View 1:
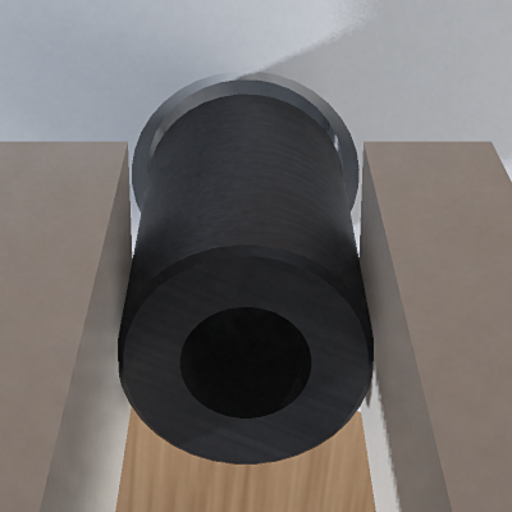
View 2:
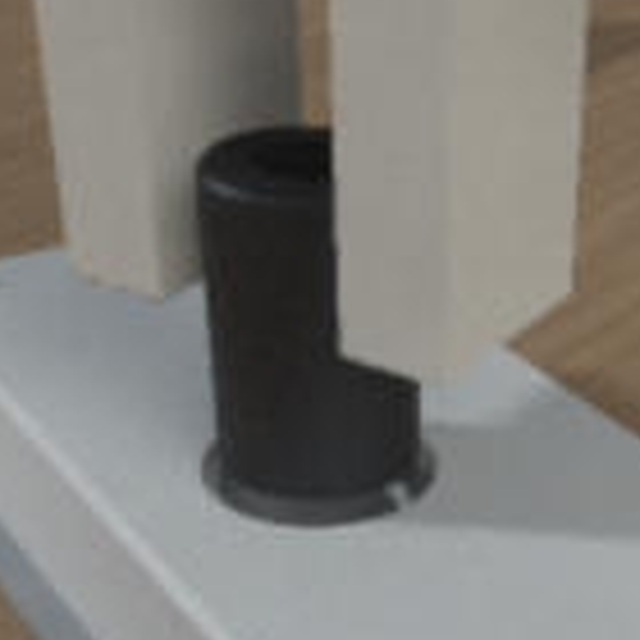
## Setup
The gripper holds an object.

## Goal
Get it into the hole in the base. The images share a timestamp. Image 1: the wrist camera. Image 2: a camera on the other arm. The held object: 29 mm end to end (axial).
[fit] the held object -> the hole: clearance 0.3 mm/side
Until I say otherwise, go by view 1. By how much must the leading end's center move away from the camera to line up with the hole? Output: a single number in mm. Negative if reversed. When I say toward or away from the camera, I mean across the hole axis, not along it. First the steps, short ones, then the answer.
View 1: leading end at [245, 184], hole at [245, 176]
View 2: leading end at [319, 449], hole at [319, 464]
Let g be the gap along the axis, d the offset away from view 1's camera, and s the offset to the right in view 1
s ≈ 0.0 mm
In view 1 it looks 0.7 mm out along the axis: 0.45 g + 0.89 d = 0.7
In view 2 it looks 1.5 mm out along the axis: 0.86 g - 0.41 d - 0.3 s = 1.5
Solving: g = 1.7 mm, d = -0.1 mm
Answer: +0.1
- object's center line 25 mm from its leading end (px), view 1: [245, 331]
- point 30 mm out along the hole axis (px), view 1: [245, 357]
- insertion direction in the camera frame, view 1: [0.00, -0.32, 0.95]
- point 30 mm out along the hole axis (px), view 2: [307, 169]
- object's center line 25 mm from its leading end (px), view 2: [309, 205]
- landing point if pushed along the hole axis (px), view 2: [320, 464]
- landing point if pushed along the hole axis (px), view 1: [245, 176]
